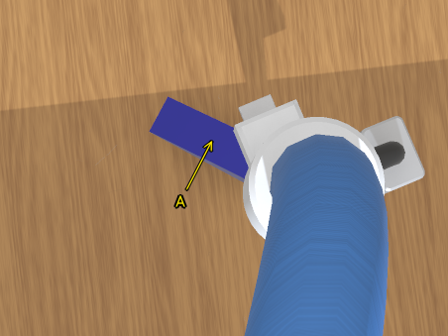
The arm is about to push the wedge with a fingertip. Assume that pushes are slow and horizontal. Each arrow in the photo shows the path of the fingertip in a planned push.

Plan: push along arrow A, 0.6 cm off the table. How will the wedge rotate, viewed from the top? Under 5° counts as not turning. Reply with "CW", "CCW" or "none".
CW
